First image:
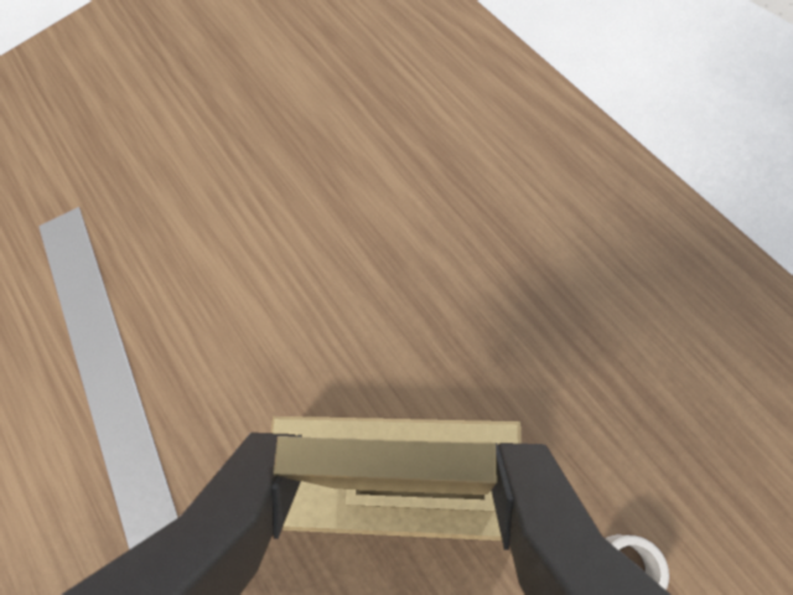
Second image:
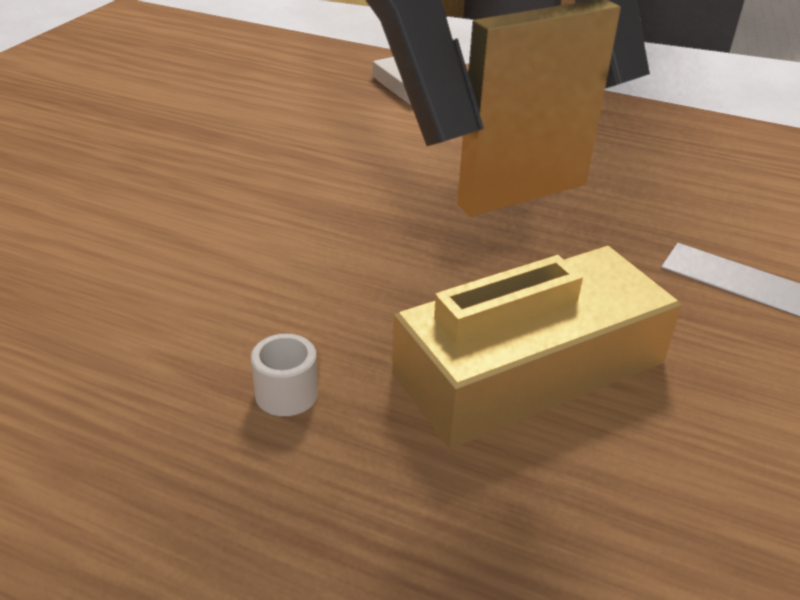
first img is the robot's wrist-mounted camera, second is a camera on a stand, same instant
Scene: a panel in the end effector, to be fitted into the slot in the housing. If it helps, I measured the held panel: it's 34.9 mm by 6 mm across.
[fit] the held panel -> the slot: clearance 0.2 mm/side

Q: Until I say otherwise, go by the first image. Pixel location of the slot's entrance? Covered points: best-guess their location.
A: (419, 485)
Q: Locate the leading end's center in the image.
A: (410, 478)
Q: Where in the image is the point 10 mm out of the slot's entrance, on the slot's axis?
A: (416, 482)
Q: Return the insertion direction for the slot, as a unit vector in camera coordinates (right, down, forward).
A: [0.12, 0.36, 0.93]
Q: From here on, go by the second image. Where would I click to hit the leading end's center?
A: (523, 195)
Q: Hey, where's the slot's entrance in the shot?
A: (510, 285)
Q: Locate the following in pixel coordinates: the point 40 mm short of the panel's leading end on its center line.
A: (545, 36)
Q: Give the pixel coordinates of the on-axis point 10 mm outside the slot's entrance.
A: (515, 254)
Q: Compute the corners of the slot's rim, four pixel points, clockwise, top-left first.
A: (448, 296), (556, 262), (570, 274), (461, 310)
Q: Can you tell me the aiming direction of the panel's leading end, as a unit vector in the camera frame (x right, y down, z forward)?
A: [-0.03, 0.79, 0.62]
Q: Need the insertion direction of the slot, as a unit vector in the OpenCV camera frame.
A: [-0.03, 0.78, 0.62]
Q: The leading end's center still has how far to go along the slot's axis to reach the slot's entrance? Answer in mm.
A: 28.2 mm
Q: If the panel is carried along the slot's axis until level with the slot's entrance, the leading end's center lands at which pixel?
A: (510, 285)
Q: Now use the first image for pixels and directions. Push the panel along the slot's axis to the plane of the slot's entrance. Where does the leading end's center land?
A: (420, 485)
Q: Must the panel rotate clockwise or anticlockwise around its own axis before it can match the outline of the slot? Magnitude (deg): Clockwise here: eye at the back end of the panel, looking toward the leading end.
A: 0.0°
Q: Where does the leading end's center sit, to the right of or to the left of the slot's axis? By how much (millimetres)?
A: Right, 0.1 mm
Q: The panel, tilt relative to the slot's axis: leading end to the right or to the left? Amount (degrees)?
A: 0.0°
